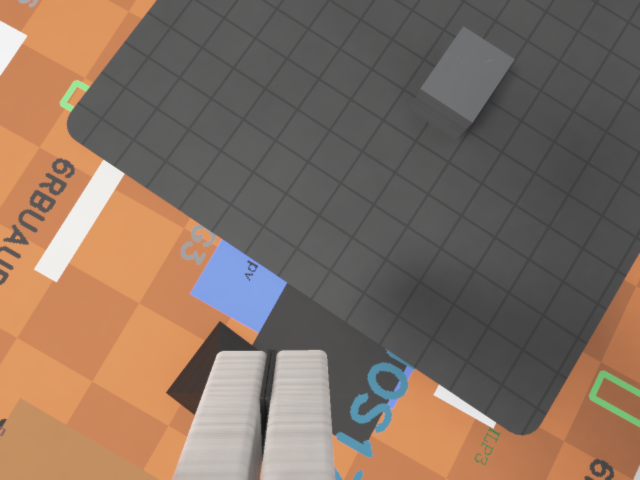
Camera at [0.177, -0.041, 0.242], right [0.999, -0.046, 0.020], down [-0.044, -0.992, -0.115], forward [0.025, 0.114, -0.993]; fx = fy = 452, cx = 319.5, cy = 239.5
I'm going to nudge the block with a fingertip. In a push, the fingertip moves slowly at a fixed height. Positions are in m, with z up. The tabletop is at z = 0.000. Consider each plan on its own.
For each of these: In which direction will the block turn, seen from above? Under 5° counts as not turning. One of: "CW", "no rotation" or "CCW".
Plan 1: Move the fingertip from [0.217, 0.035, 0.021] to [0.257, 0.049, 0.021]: CCW
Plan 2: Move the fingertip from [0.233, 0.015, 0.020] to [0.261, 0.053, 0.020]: CCW
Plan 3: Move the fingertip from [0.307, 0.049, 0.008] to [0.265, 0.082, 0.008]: CCW
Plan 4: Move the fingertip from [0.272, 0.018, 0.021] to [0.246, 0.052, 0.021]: CW
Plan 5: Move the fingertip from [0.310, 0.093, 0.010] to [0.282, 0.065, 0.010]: CW
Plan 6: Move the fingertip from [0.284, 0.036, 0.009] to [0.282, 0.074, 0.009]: CCW
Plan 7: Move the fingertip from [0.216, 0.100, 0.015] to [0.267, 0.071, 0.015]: CW
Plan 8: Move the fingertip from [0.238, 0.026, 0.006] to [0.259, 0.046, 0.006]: CCW
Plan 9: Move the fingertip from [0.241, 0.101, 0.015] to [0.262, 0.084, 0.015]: CW
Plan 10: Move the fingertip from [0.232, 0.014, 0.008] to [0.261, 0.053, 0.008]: CCW
